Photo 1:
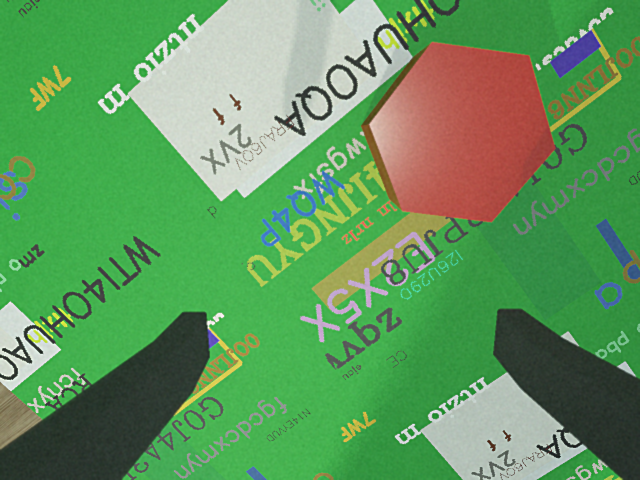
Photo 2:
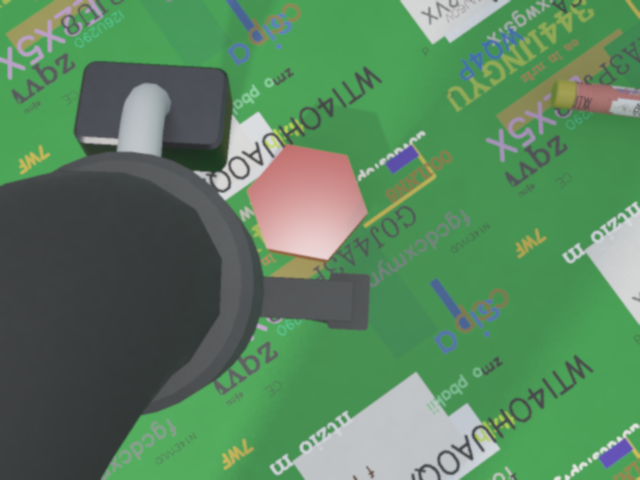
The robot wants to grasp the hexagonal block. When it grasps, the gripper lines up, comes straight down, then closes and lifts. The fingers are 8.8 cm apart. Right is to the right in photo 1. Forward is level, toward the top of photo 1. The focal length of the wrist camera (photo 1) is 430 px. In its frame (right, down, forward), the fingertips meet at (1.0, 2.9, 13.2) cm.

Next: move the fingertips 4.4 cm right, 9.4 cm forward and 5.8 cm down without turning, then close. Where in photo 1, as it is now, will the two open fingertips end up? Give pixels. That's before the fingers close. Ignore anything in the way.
(345, 42) and (573, 40)

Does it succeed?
No.

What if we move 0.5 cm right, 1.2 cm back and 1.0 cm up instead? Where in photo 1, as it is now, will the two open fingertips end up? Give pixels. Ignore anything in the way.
(218, 389) and (519, 385)

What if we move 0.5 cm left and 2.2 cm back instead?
(197, 397) and (473, 394)
